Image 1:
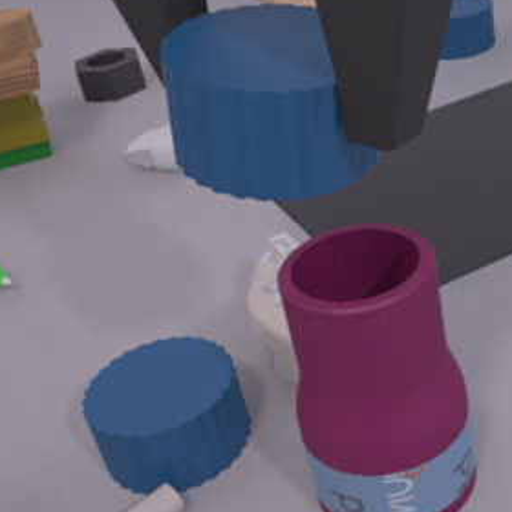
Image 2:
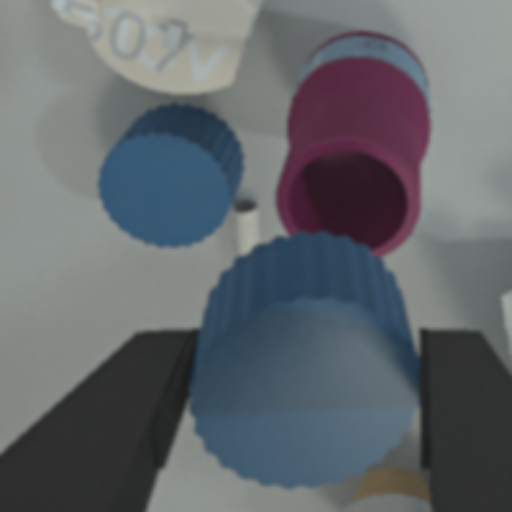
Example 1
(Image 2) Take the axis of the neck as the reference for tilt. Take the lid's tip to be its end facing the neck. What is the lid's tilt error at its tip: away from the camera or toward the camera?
The tip is off by 5° away from the camera.
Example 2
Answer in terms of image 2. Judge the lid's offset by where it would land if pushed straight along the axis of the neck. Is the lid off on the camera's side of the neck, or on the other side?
the other side
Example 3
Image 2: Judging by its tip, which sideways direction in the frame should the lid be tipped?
Right
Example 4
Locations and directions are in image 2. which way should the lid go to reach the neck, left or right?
right
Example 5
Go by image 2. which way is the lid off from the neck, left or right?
left
